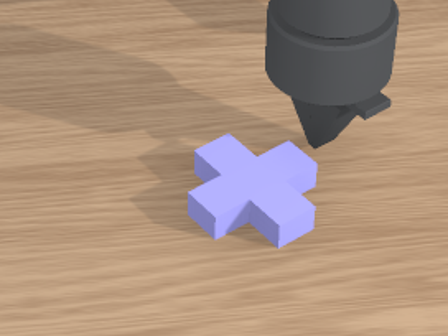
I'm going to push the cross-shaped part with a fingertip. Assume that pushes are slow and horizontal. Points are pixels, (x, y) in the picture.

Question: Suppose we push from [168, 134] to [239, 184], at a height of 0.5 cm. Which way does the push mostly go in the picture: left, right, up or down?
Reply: right

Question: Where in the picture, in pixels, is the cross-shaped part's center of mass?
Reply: [252, 189]

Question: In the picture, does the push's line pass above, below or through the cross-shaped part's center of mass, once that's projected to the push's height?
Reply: Through it

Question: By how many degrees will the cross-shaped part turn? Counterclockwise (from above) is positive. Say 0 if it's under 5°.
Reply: 0
